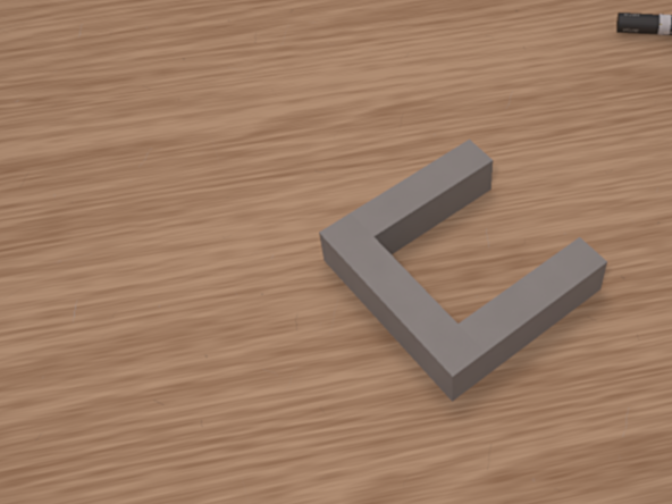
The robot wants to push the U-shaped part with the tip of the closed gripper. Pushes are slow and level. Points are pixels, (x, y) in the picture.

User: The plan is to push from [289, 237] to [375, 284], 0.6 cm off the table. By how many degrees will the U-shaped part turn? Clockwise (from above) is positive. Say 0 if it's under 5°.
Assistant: -12
